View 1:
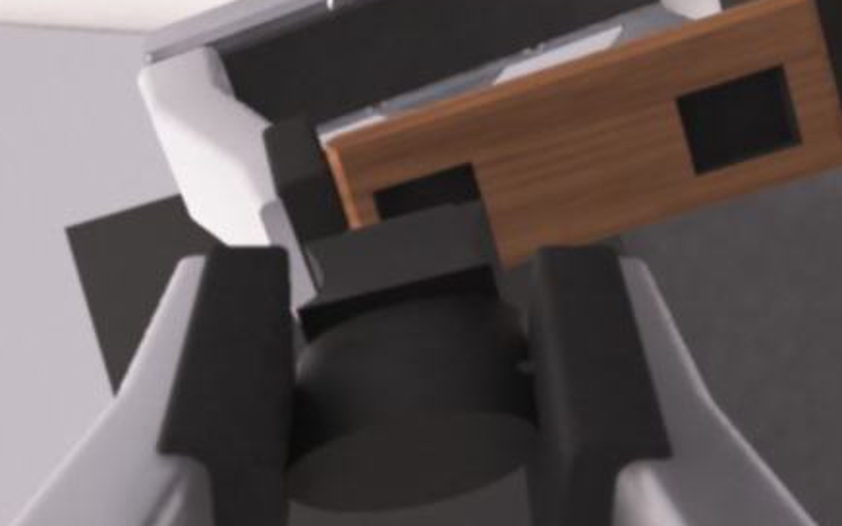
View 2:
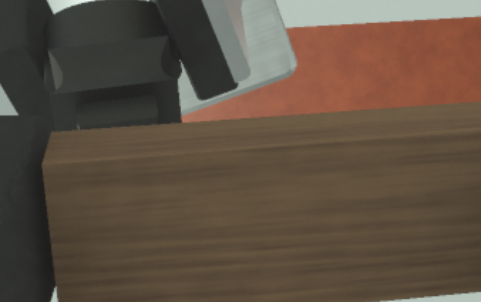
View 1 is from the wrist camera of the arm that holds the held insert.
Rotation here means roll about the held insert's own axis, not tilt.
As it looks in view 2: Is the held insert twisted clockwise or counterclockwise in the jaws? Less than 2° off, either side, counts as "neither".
Clockwise
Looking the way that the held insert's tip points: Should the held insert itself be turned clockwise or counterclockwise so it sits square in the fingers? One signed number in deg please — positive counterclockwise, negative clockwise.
-16
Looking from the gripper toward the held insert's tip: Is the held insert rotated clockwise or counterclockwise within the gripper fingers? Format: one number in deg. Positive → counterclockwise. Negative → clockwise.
+16
